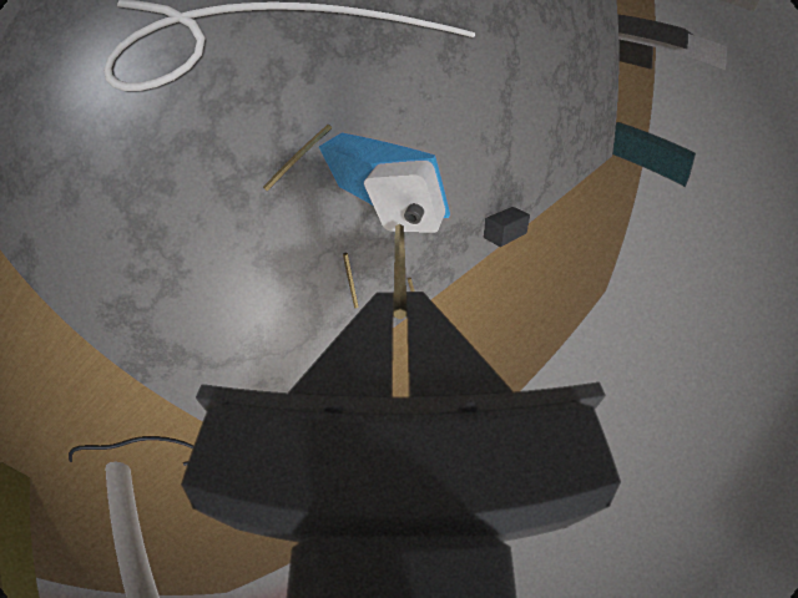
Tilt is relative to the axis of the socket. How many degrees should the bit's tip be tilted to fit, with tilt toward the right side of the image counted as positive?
12°
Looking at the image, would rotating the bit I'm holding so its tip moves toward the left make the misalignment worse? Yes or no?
Yes
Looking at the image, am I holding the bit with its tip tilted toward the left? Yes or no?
Yes
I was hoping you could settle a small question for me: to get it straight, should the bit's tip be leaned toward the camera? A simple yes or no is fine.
Yes
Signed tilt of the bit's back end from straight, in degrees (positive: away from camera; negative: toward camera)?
-26°
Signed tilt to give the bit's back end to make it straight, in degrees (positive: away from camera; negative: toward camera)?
+26°
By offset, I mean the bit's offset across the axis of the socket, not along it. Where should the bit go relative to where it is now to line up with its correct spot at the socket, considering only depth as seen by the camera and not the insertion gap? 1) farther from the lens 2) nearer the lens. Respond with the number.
2
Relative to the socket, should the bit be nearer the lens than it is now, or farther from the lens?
Nearer
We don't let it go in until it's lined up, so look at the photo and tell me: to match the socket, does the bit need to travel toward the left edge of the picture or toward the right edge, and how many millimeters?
Toward the right edge, 4 mm
